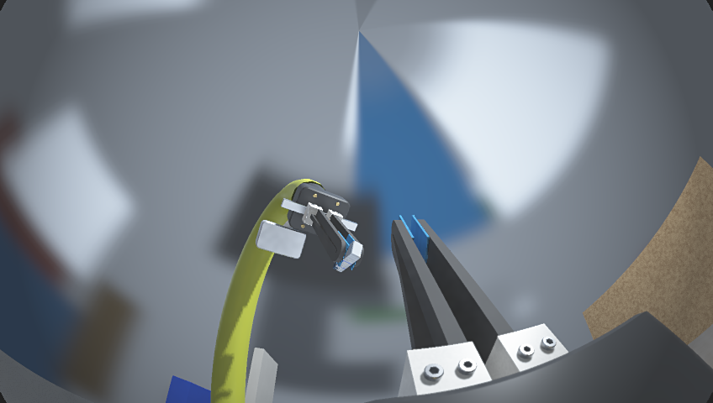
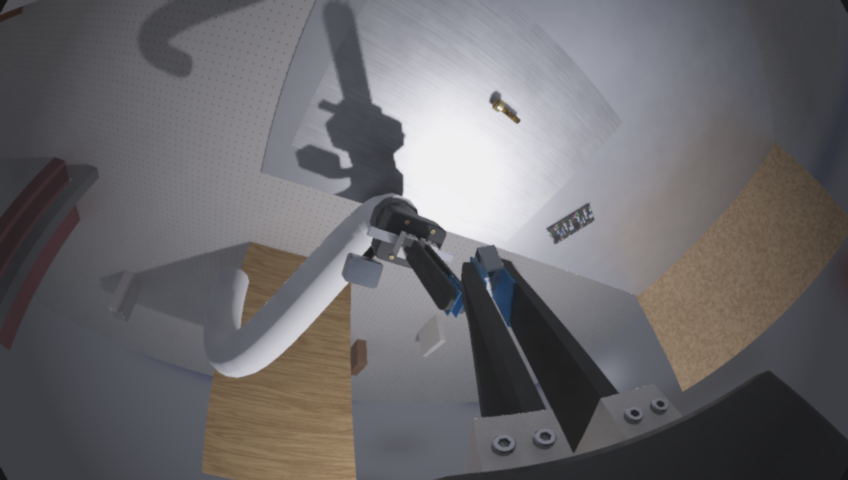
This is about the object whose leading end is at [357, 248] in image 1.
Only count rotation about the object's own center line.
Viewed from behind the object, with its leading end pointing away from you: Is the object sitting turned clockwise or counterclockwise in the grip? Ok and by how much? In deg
13° counterclockwise
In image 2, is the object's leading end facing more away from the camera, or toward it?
Away
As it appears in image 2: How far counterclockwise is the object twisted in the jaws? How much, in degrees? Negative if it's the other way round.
13
